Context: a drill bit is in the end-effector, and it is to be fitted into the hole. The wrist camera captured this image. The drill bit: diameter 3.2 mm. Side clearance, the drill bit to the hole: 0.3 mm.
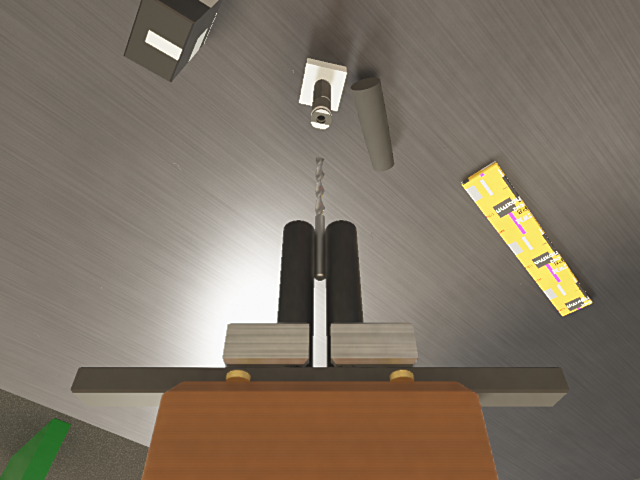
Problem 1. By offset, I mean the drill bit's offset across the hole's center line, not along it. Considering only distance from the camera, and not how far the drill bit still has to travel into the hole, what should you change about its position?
Move it closer to the camera
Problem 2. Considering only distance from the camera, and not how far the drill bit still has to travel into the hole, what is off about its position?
It is too far from the camera
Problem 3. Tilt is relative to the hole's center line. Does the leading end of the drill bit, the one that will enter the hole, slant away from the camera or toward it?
toward
